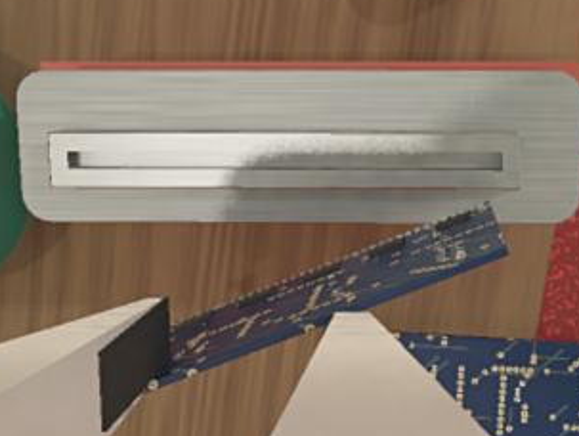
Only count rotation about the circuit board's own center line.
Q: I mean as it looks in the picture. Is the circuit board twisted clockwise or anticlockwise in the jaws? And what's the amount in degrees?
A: Anticlockwise, 21.8 deg
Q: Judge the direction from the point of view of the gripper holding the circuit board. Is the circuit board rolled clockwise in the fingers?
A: No
